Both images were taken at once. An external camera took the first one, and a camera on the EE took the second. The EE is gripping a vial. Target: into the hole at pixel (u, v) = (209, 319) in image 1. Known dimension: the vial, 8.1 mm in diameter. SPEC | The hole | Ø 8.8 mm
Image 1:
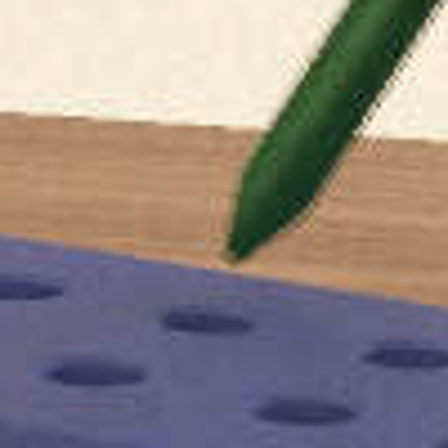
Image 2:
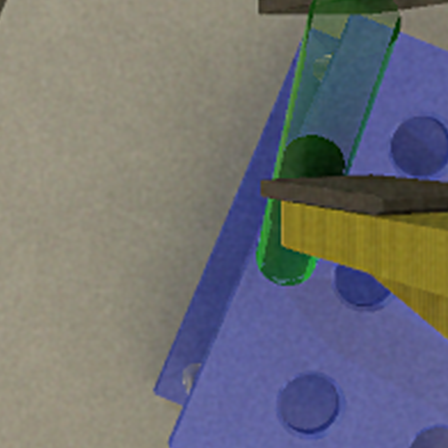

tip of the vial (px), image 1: x=229, y=261
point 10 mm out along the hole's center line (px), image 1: x=212, y=212
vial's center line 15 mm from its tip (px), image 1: x=314, y=127
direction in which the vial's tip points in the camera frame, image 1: [-0.54, 0.83, 0.16]
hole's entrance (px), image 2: x=366, y=277
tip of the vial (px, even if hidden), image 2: x=280, y=276
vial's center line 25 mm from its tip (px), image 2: x=301, y=204
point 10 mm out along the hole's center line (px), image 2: x=386, y=289
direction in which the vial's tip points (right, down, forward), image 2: [0.09, 0.44, 0.89]
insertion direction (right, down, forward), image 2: [0.02, -0.06, 1.00]
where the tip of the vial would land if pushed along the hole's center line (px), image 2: x=277, y=274
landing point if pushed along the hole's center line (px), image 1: x=229, y=285
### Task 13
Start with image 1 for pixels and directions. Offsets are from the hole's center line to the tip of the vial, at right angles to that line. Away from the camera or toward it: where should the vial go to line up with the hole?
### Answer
Toward it
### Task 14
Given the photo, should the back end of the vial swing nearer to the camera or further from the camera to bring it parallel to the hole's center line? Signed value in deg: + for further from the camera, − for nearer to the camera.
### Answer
-1
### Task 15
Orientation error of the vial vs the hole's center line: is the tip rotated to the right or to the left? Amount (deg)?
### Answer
30° left
